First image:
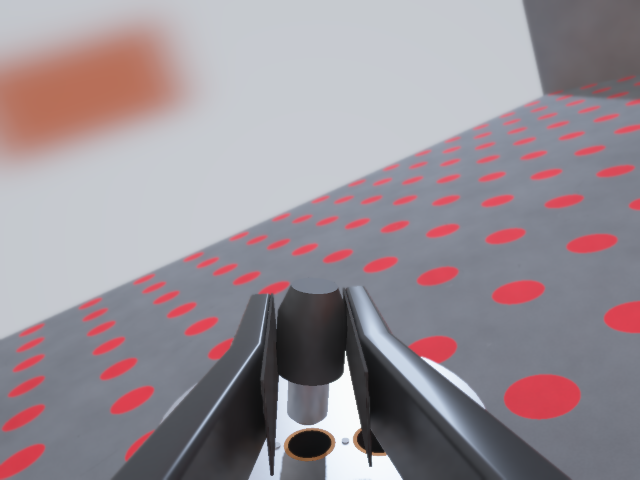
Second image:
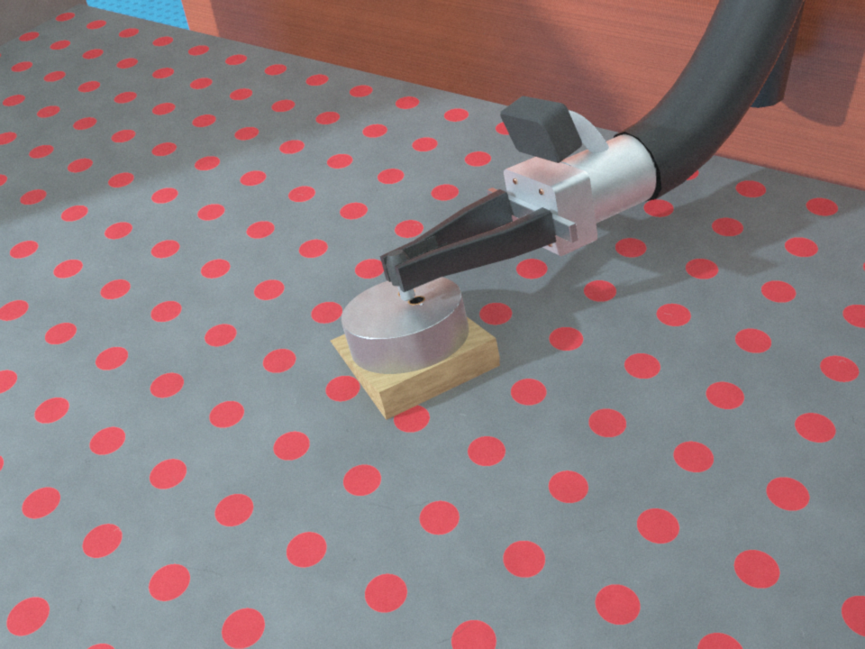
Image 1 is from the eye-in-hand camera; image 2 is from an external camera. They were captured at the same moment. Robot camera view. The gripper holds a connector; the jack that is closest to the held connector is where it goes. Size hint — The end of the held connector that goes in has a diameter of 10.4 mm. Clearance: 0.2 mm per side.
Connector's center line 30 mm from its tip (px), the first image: x=313, y=307
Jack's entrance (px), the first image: x=309, y=443
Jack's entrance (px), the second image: x=416, y=300
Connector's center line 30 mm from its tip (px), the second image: x=397, y=260
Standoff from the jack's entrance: 3.9 mm
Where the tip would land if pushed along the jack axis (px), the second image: x=410, y=303
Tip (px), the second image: x=408, y=298
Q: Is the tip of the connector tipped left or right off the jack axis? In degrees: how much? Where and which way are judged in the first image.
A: Left, 7°
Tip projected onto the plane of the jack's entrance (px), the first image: x=308, y=430
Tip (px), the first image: x=306, y=416
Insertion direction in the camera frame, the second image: [0.21, 0.84, 0.49]
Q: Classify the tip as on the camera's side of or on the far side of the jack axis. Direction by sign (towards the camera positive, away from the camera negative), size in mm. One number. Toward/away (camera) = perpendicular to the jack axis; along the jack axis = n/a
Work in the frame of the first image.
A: -5.5
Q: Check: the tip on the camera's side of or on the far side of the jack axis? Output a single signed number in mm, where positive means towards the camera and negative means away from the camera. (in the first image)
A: -5.5
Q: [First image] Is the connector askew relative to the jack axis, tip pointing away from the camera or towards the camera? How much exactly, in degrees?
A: Away, 1°
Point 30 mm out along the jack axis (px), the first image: x=300, y=332
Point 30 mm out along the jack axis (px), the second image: x=407, y=263
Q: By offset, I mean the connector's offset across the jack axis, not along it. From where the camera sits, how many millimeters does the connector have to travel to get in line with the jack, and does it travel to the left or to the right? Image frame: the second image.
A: 5.0 mm, to the right
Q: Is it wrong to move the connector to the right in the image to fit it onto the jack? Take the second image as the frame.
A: No
